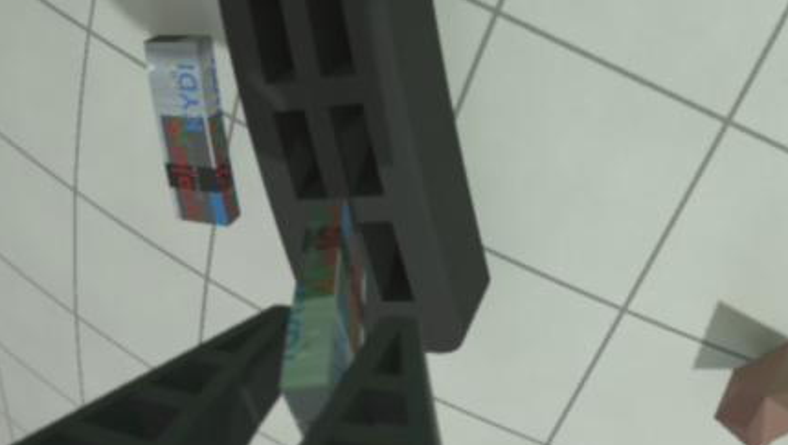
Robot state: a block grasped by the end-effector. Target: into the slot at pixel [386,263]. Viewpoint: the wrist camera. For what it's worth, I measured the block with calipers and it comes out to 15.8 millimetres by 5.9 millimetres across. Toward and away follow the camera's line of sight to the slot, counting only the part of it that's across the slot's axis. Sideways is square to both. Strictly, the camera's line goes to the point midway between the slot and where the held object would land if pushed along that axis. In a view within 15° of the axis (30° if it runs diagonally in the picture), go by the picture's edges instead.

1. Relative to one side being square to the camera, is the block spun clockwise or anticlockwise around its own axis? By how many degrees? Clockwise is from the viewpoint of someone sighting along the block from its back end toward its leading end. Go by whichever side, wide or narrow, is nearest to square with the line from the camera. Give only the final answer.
Anticlockwise, 19°
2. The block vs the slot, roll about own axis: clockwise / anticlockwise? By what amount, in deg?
Clockwise, 5°
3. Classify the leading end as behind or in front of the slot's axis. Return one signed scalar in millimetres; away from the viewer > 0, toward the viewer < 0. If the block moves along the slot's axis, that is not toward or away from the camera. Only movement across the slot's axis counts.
-5.3
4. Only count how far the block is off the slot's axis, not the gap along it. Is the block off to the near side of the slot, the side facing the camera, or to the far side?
near
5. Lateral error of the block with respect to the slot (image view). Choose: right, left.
Left
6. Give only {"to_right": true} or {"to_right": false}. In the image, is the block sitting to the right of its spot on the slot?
{"to_right": false}
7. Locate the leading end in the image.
[338, 239]
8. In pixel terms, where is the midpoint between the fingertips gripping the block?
[347, 329]
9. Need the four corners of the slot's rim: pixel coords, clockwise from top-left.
[358, 222], [391, 221], [415, 301], [382, 301]
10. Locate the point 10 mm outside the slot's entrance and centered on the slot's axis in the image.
[366, 292]
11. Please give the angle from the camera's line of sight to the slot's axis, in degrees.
39°
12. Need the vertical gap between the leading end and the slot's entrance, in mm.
10.0 mm
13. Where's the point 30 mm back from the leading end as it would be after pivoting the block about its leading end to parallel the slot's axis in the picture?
[251, 345]
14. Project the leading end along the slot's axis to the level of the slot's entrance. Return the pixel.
[362, 212]
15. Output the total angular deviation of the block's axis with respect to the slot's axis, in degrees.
21°
